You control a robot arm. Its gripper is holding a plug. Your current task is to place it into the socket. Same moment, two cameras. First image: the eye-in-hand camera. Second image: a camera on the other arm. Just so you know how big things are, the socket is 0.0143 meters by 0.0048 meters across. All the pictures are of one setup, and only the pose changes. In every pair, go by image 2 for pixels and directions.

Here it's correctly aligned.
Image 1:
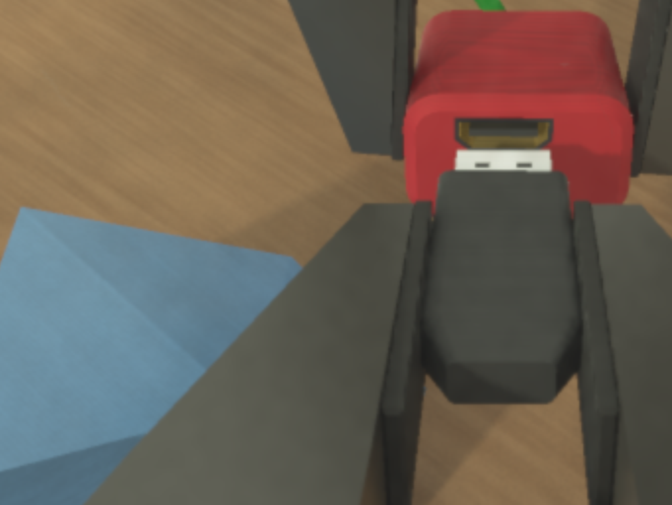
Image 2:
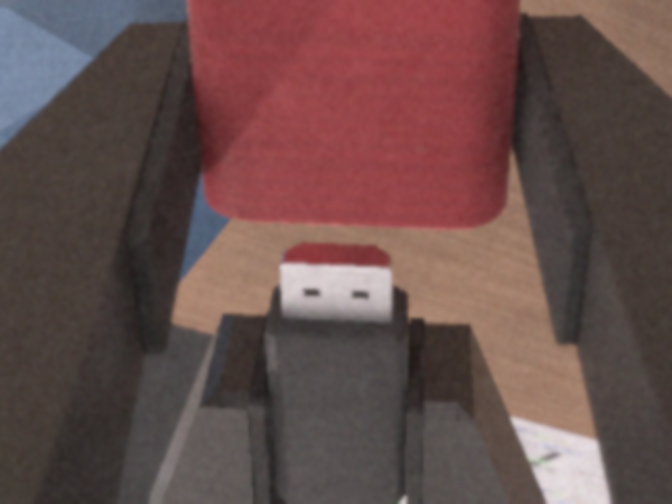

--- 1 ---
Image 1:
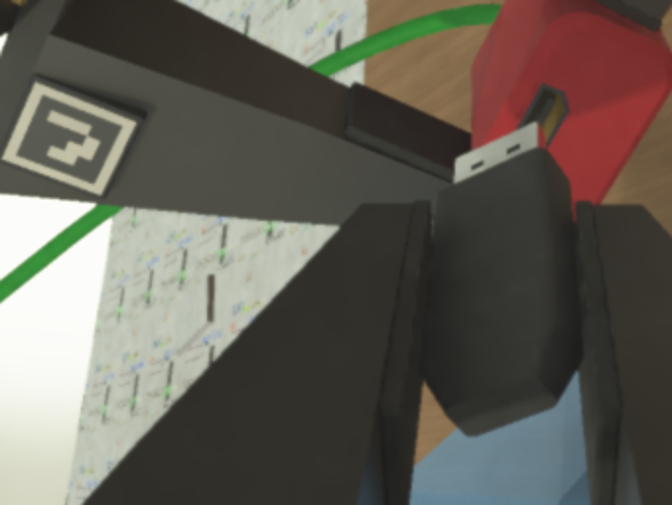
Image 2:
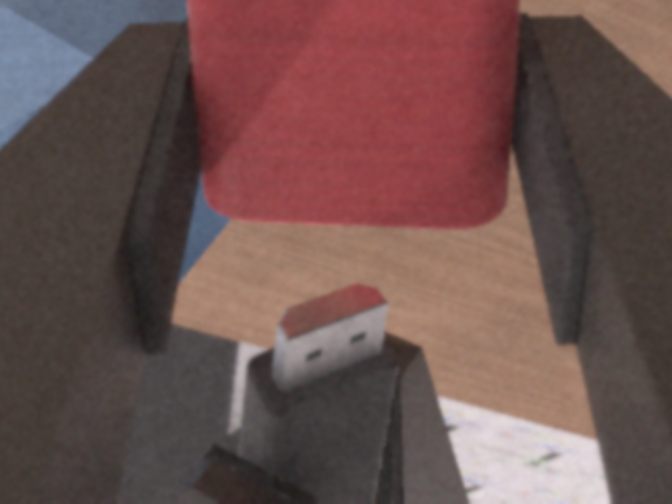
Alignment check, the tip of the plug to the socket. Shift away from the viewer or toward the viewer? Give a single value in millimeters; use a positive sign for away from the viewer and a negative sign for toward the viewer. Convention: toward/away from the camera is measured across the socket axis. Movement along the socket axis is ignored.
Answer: 6.6
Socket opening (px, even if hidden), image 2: [335, 201]
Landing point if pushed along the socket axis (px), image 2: [329, 239]
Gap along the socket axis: 10.5 mm

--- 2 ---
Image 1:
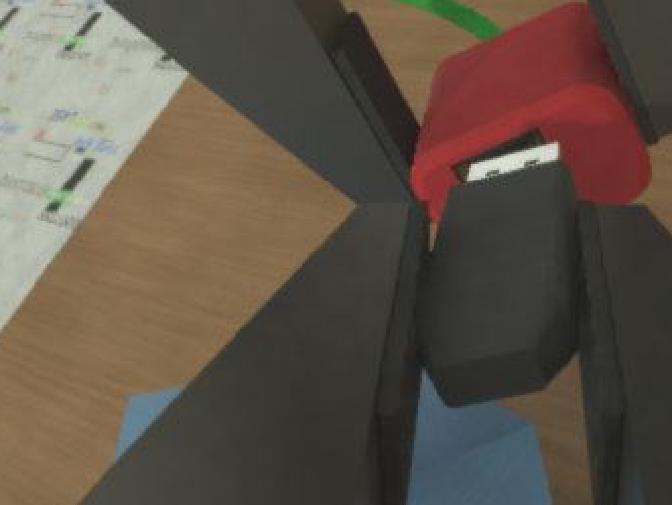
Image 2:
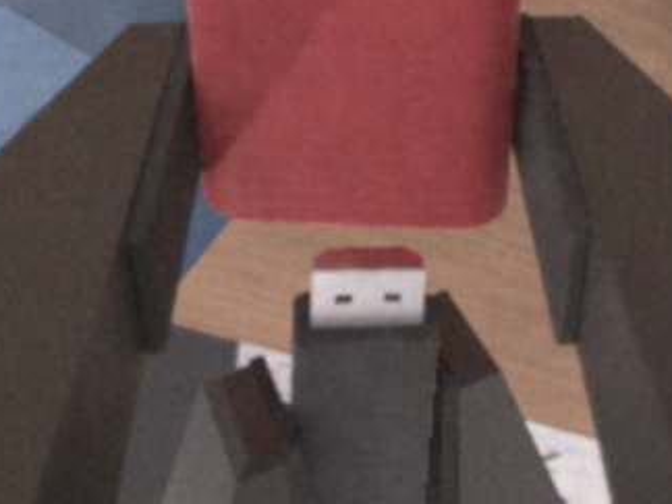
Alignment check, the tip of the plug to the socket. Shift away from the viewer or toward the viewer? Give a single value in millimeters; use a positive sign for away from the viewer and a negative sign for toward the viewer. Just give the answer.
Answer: 2.4
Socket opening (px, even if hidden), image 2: [335, 201]
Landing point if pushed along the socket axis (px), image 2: [367, 213]
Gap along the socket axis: 7.0 mm

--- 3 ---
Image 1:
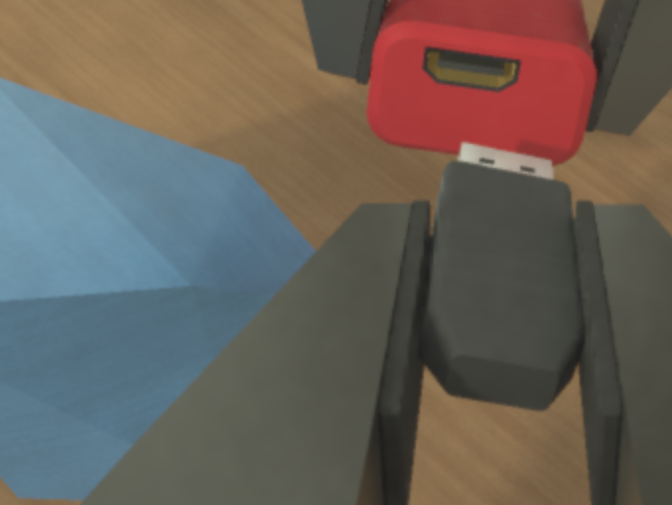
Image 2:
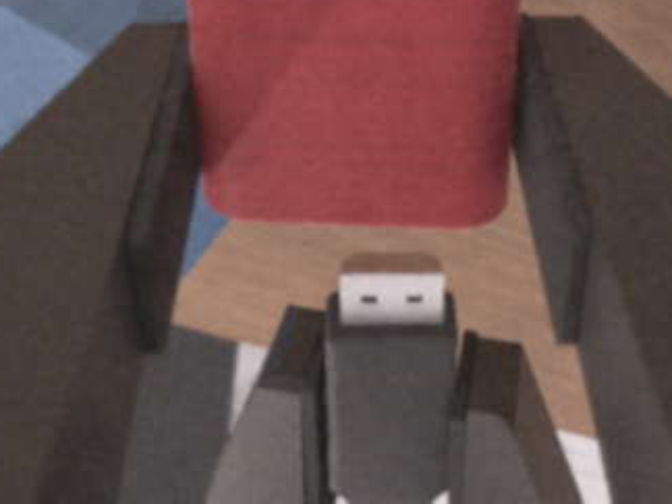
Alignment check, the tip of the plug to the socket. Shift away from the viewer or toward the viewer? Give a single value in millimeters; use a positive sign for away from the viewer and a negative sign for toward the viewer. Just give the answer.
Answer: -6.5
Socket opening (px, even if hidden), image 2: [335, 201]
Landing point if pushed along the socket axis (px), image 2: [391, 166]
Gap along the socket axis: 16.2 mm

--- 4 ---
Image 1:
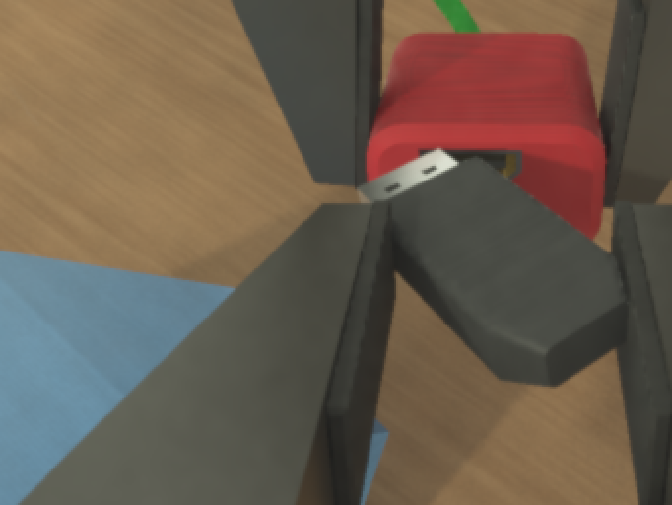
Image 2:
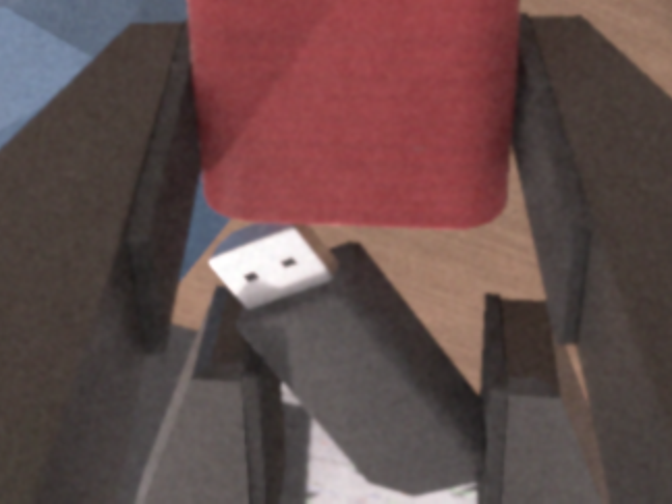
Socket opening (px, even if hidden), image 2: [335, 201]
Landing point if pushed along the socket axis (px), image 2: [253, 201]
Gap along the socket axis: 4.8 mm
